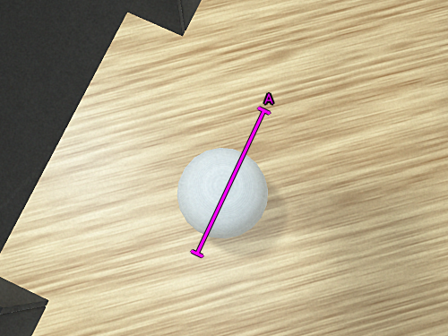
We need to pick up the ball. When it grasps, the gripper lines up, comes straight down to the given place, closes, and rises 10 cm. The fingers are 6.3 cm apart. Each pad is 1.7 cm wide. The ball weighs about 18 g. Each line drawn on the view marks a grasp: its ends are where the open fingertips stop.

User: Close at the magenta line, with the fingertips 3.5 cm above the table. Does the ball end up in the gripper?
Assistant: No
